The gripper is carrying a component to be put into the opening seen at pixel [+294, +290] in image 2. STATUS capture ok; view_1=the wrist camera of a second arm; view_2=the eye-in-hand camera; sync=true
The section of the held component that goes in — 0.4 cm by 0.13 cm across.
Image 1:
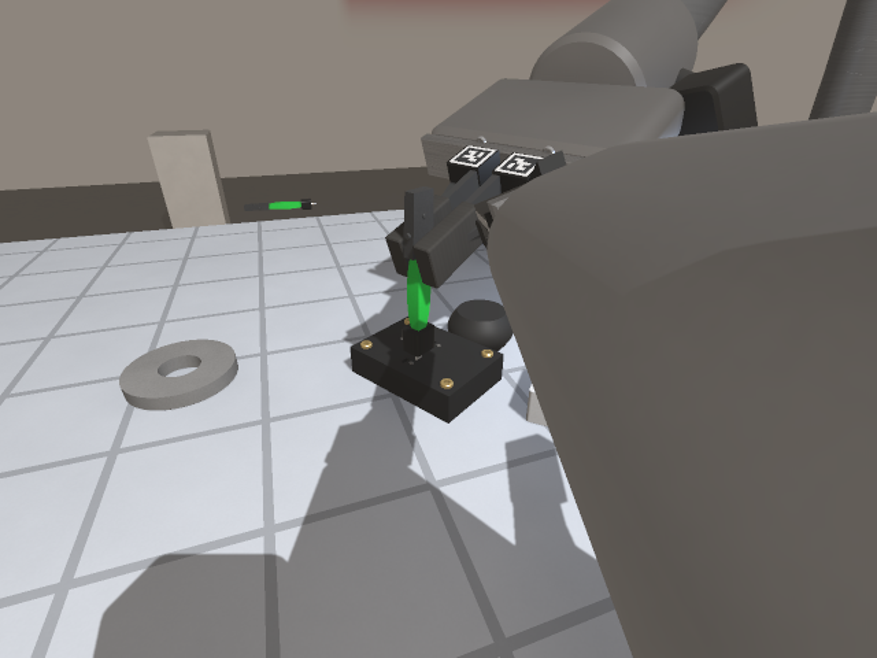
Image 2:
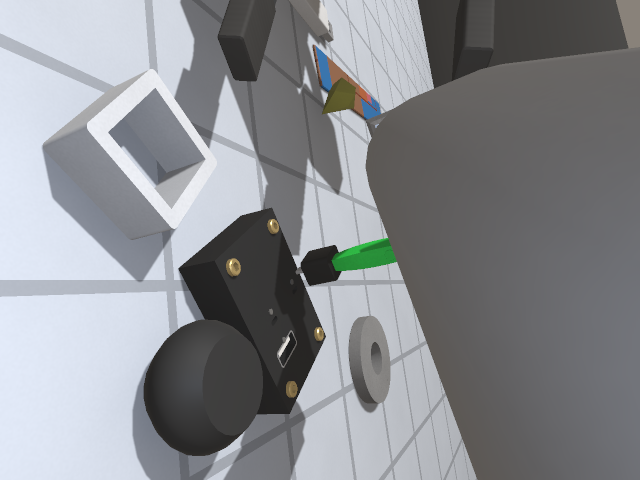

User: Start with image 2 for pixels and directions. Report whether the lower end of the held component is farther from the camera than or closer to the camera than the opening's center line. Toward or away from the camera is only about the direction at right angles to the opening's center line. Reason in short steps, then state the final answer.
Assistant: Image 2: tip at [297, 270], opening at [294, 290]
Image 1: tip at [418, 357], opening at [405, 360]
Let g be the gap along the axis, d the offset away from image 2's camera, and s the offset downward in image 2
s ≈ -6.9 mm
In image 2 it looks 2.1 mm out along the axis: 0.87 g + 0.49 d + 0.01 s = 2.1
In image 1 it looks 5.8 mm across the axis (right is positive): -0.94 d - 0.33 s = 5.8
Solving: g = 4.6 mm, d = -3.7 mm
Answer: Closer
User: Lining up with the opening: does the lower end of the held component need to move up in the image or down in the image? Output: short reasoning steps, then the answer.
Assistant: Tip at [297, 270], opening at [294, 290]
Gap along the axis ≈ 4.6 mm
Pushed straight in, it lands at [287, 272]
Its miss has a component of 18.5 px up in the image
Scale that way ≈ 2.68 px/mm
Offset = 18.5 / 2.68 = 6.9 mm
Answer: Down
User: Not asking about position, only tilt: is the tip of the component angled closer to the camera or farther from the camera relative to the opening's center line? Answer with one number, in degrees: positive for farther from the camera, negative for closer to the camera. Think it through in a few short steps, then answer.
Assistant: If it were straight, the component would be seen about 61° from end-on
It's seen about 61° from end-on
Its rear end leans 61 - 61 = 0°
Answer: 0
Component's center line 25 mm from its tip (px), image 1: [418, 307]
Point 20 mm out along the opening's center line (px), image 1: [403, 321]
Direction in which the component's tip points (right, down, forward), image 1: [-0.03, 0.86, 0.52]
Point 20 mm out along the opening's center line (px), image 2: [343, 282]
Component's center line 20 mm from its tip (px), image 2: [347, 259]
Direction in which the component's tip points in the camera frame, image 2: [-0.88, 0.22, 0.42]
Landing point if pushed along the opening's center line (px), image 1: [418, 366]
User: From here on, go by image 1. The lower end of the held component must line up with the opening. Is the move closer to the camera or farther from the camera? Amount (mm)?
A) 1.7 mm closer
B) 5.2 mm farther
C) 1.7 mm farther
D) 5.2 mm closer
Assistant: B
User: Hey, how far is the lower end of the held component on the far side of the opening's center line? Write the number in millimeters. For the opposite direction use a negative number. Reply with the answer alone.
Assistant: -5.2
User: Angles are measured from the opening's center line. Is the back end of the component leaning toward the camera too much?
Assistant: Yes
